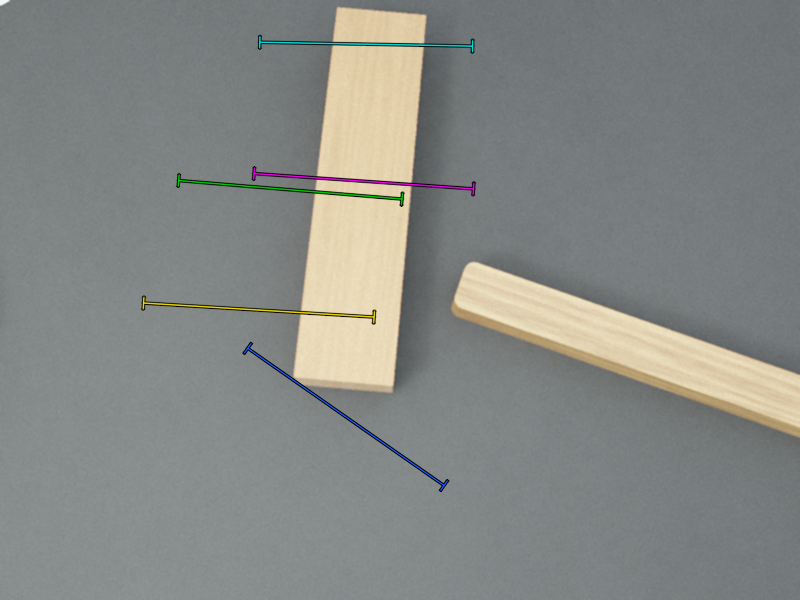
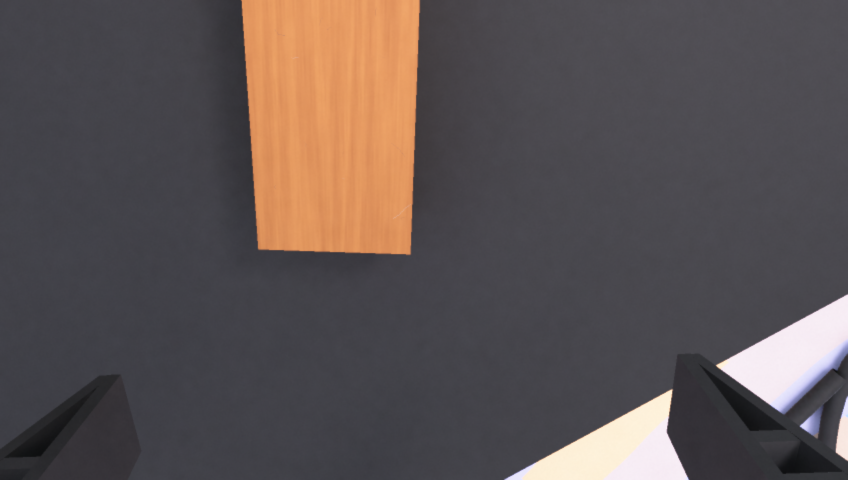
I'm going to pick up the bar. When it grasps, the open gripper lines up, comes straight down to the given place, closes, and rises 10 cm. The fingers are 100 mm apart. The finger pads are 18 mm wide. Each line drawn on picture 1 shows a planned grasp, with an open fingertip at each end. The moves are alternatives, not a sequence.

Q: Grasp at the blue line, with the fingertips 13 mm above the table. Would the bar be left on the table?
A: Yes.

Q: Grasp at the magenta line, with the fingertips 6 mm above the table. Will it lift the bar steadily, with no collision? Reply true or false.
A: true

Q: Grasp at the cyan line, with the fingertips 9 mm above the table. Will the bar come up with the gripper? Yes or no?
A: Yes
